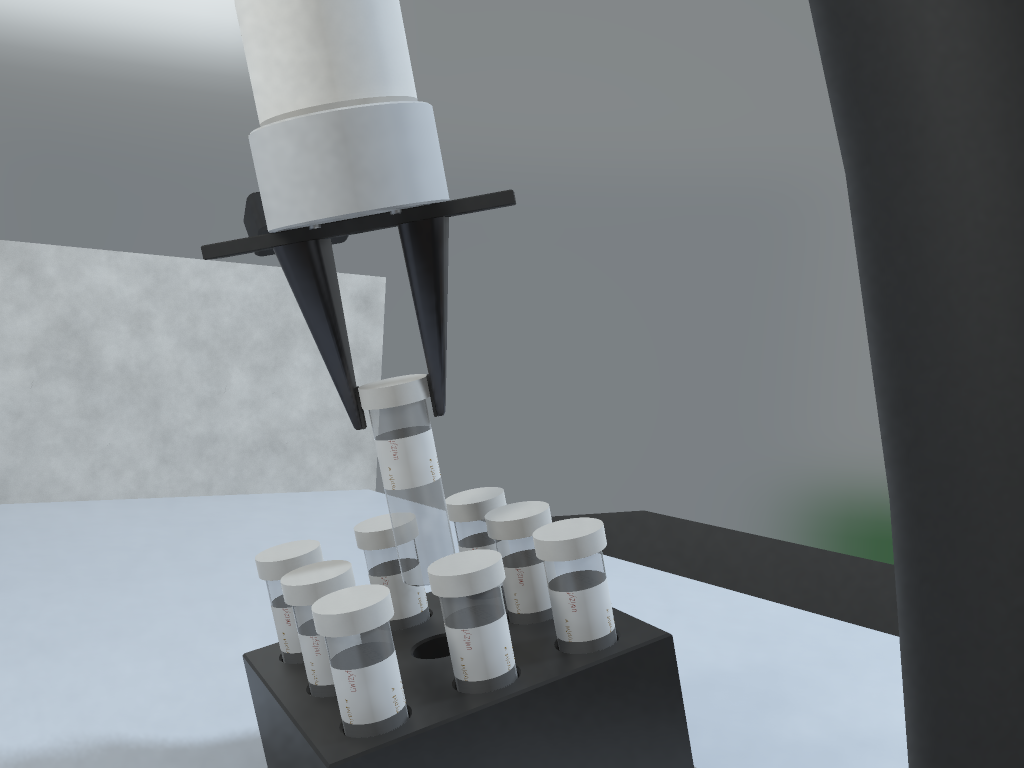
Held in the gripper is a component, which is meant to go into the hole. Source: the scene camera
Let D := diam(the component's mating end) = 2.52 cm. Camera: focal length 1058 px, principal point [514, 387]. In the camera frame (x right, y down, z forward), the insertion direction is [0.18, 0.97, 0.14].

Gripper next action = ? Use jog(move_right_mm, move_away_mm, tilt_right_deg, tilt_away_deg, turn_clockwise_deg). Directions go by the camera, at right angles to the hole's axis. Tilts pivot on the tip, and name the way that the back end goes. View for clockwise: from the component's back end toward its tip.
jog(-1.3, 0.2, 0, 0, 0)
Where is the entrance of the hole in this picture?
[441, 645]
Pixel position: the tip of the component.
[431, 576]
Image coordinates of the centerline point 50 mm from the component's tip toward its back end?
[409, 468]
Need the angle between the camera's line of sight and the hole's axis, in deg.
69 degrees
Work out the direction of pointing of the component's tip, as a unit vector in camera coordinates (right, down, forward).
[0.18, 0.97, 0.14]
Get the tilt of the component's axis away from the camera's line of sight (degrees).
73 degrees
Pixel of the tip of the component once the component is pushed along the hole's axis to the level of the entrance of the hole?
[444, 644]
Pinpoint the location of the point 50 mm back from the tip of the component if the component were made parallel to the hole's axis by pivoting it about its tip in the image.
[409, 468]
